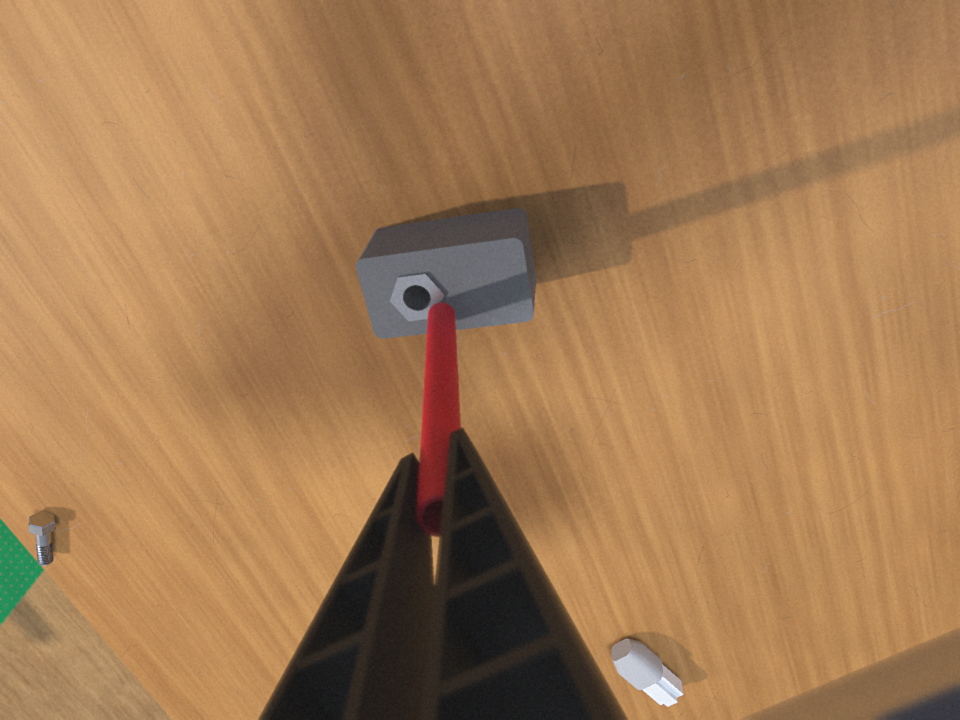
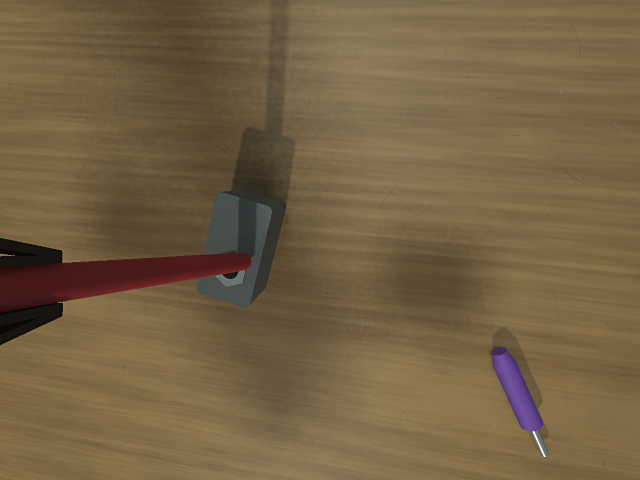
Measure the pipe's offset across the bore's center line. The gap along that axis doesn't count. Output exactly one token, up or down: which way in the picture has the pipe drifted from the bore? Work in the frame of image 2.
up
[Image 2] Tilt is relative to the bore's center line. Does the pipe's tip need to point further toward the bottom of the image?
No
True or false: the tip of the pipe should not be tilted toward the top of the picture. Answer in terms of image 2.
False
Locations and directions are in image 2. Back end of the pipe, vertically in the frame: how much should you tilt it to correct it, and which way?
11°, down
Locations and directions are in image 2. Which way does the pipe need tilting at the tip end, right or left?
Left
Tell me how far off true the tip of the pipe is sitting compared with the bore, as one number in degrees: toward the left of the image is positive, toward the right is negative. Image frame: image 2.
-5°
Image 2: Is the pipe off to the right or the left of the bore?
It's off to the right.
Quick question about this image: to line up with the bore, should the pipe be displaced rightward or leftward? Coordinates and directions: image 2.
It should be displaced leftward.
